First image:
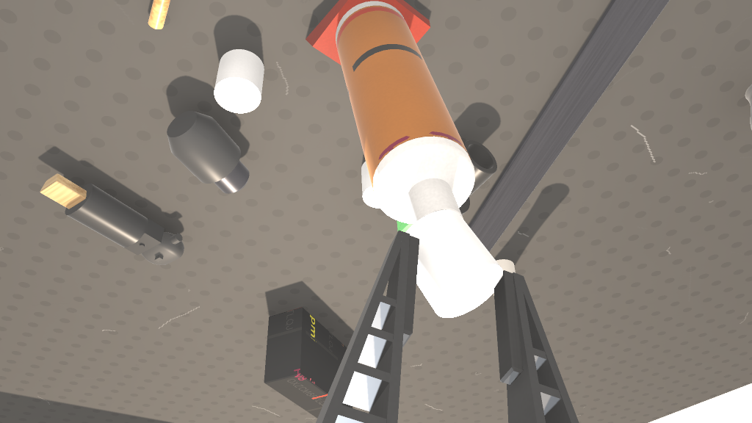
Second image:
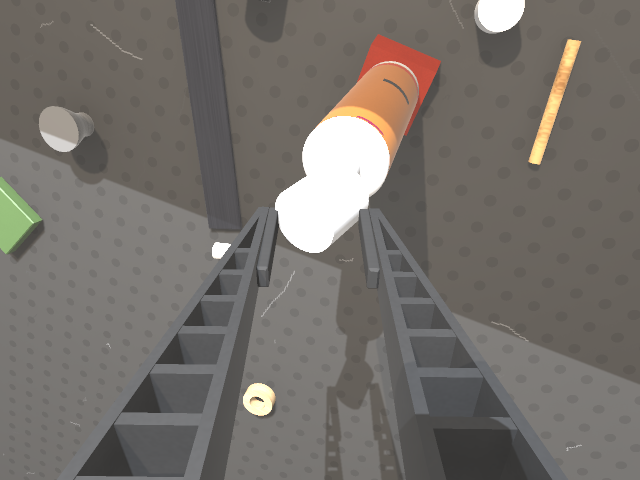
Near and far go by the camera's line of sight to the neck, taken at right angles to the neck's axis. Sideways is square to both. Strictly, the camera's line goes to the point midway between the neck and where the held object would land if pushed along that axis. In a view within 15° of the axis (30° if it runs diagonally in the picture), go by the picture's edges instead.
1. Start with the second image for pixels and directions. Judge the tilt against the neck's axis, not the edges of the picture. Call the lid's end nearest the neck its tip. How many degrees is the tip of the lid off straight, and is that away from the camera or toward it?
9.2°, toward the camera
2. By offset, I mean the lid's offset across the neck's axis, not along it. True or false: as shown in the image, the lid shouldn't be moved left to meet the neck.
False
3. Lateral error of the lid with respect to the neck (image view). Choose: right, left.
Right
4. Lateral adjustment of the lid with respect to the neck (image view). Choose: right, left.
Left
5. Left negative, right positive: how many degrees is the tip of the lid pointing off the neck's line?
14.4°
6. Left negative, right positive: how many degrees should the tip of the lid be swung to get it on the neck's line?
-14.4°
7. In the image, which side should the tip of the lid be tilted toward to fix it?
Left
